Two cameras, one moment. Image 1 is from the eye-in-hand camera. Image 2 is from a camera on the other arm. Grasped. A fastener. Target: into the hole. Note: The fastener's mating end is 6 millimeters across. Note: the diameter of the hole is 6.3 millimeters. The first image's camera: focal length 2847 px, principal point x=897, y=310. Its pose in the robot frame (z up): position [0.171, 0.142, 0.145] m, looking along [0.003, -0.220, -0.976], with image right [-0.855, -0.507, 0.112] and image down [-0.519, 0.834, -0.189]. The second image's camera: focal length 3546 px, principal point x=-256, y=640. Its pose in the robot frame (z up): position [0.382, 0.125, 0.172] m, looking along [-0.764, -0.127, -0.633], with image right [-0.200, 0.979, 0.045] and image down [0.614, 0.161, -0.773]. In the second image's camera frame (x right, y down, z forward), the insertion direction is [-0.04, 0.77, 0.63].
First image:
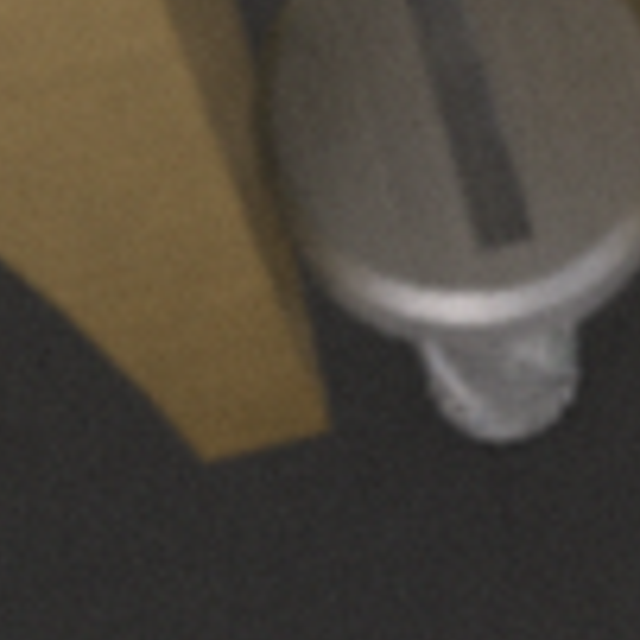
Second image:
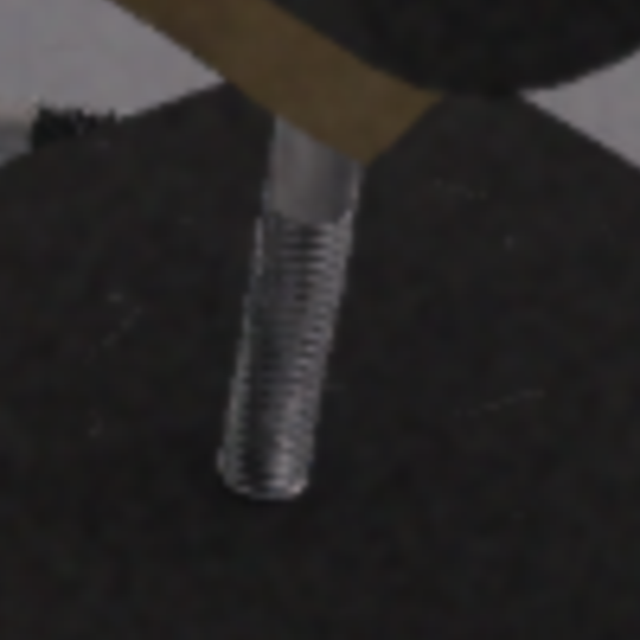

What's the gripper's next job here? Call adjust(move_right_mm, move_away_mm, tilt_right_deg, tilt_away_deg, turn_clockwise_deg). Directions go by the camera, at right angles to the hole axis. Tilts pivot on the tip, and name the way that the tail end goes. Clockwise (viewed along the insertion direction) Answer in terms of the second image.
adjust(0.0, 0.0, 0, 0, 0)

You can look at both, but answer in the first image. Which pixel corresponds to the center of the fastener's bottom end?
x=503, y=369

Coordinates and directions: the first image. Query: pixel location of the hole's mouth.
x=504, y=371

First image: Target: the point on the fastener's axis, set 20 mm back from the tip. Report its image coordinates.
x=490, y=271

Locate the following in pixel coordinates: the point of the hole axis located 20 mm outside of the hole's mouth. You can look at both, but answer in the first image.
x=490, y=271

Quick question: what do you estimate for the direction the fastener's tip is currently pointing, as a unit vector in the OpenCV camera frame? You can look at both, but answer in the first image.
[-0.11, 0.19, 0.98]

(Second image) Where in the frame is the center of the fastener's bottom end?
x=262, y=475

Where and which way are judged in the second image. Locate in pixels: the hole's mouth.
x=262, y=477

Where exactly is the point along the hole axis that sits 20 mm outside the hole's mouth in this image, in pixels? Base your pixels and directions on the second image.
x=304, y=228

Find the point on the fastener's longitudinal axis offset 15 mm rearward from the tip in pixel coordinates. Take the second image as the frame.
x=294, y=291

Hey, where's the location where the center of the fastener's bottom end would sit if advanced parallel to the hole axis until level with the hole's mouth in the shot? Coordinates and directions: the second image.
x=262, y=477

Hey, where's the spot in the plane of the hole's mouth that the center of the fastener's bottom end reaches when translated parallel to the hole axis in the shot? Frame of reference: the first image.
x=503, y=370

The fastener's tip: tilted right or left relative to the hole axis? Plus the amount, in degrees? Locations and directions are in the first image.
0°
